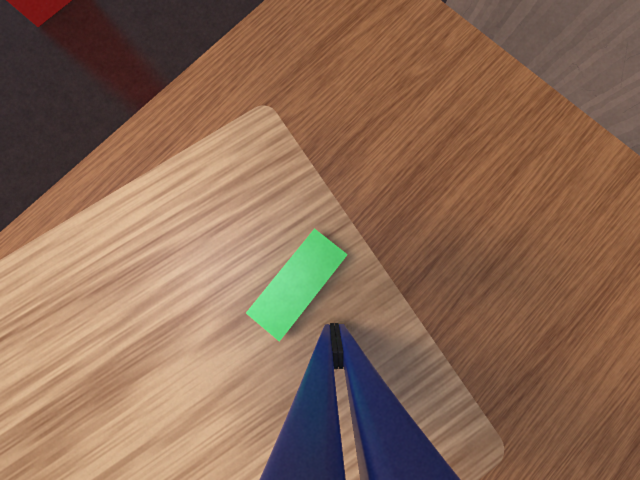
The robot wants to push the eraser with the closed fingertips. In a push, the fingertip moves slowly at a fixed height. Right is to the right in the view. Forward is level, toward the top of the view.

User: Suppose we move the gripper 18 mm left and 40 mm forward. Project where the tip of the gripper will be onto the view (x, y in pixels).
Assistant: (302, 256)

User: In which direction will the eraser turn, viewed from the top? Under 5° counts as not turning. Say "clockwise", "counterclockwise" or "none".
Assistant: counterclockwise
